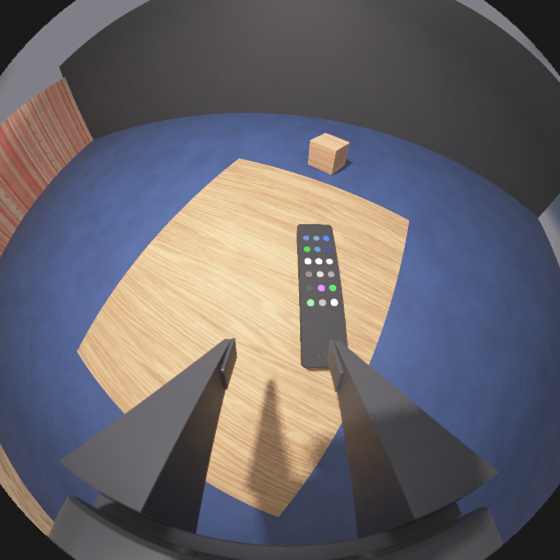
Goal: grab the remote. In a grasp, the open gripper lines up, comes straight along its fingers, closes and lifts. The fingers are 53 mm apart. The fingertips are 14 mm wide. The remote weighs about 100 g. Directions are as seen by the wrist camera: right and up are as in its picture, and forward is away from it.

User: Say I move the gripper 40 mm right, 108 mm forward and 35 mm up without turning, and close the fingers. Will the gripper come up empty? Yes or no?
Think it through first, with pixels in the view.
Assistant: Open fingertips: [294, 284] and [342, 285]
Their height above the table: 11 mm
Way in: clear.
The fingers overlap it by 16 mm from their tips.
Width at the pads: 43 mm
Once gripped, the pads press on it head-on.
Weight: about 100 g
Center of mass: [319, 288]
The pads can hold that.
Answer: No
